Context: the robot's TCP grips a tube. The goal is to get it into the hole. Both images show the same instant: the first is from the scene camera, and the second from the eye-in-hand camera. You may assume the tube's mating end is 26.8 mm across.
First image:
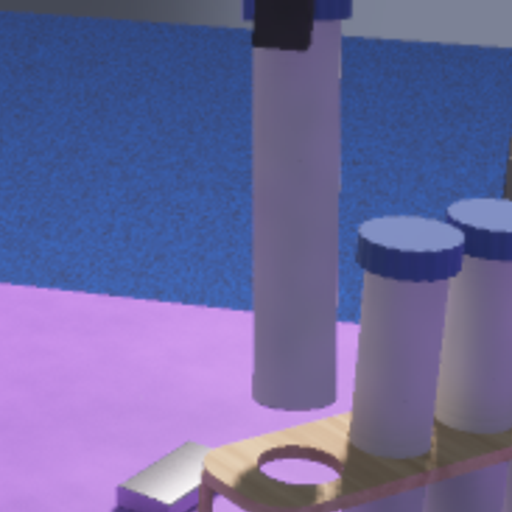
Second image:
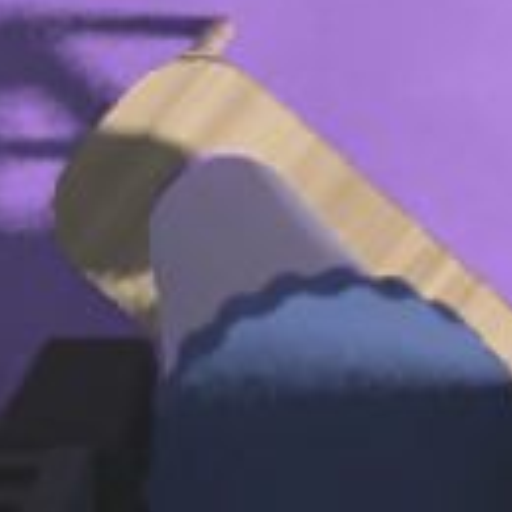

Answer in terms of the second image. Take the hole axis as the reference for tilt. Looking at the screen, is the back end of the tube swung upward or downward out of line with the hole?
upward
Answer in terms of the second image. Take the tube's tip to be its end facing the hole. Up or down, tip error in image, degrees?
Down 5°
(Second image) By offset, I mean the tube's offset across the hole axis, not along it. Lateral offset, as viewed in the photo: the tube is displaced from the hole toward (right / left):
Right
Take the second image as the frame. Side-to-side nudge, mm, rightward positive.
-2.8 mm
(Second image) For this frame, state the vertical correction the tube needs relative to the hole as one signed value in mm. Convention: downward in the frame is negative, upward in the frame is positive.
-3.9 mm
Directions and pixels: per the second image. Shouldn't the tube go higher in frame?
No
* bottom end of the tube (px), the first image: (294, 401)
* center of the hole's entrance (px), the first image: (300, 464)
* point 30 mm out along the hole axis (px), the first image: (307, 380)
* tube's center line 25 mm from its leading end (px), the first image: (294, 326)
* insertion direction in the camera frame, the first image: [-0.01, 0.93, 0.37]
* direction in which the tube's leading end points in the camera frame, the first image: [0.03, 0.98, 0.19]
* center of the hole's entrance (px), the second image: (225, 229)
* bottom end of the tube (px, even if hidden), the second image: (230, 237)
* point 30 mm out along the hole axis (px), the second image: (207, 275)
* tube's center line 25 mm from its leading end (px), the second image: (242, 263)
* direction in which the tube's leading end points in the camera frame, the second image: [-0.12, -0.04, 0.99]
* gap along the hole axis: 20.8 mm
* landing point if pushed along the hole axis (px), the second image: (241, 208)
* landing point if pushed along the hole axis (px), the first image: (289, 459)
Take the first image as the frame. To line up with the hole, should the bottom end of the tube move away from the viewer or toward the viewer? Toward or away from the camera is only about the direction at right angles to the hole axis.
toward
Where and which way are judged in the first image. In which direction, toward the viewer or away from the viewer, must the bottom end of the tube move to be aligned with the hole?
toward
